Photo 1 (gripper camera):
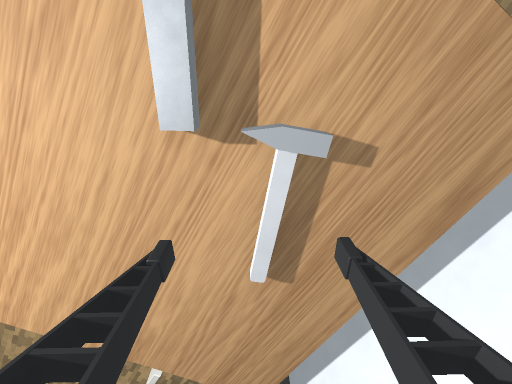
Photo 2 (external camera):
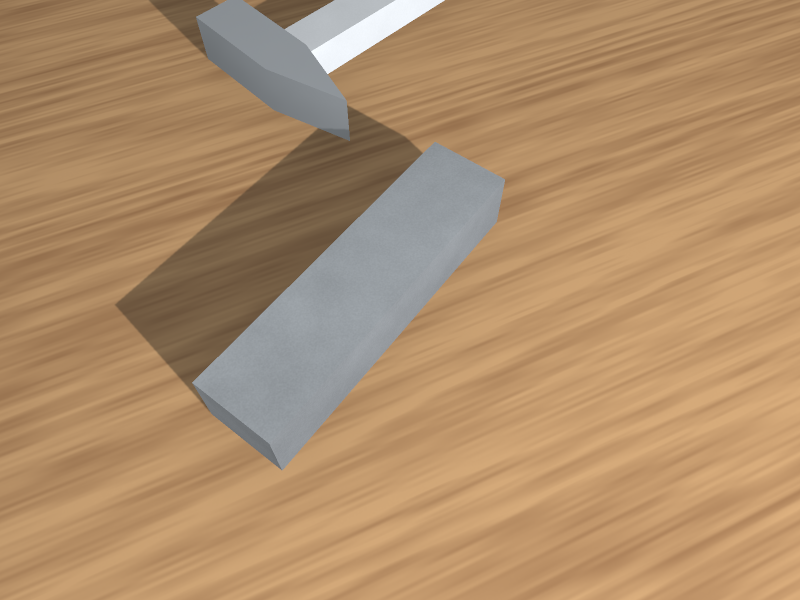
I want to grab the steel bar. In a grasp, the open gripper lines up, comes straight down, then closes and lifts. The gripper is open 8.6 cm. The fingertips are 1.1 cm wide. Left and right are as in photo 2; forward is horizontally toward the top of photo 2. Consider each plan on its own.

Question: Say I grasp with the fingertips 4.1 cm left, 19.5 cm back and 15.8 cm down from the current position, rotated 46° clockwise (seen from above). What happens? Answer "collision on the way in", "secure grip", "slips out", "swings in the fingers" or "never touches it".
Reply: slips out

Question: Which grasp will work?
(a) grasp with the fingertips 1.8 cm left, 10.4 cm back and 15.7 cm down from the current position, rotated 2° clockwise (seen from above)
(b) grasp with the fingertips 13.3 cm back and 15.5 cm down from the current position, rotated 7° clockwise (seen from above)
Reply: (b)

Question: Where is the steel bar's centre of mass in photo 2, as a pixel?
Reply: [365, 291]

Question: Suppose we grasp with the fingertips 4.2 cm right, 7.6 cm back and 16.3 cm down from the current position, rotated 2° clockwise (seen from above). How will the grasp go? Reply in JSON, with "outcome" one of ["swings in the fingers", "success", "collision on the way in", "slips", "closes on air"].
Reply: {"outcome": "swings in the fingers"}

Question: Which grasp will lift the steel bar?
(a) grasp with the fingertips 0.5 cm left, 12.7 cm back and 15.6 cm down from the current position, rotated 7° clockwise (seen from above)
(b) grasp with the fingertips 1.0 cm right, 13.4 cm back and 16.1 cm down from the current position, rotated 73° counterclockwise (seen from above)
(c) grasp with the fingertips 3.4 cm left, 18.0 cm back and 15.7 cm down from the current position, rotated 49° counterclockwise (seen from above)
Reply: (a)

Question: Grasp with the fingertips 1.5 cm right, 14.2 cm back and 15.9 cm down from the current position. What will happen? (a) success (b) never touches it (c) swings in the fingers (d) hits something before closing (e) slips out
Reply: a

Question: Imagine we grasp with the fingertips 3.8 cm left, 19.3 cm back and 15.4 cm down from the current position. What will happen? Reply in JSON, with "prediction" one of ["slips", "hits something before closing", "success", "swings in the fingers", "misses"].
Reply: {"prediction": "swings in the fingers"}
